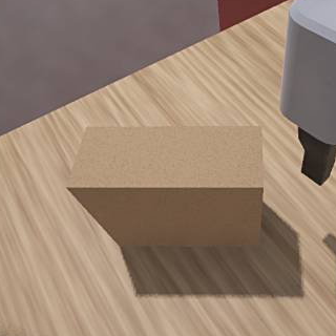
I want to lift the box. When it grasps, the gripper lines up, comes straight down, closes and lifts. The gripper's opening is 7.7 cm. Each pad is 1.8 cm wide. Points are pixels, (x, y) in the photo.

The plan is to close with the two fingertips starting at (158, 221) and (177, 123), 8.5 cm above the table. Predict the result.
It's held firmly, and lifts cleanly.
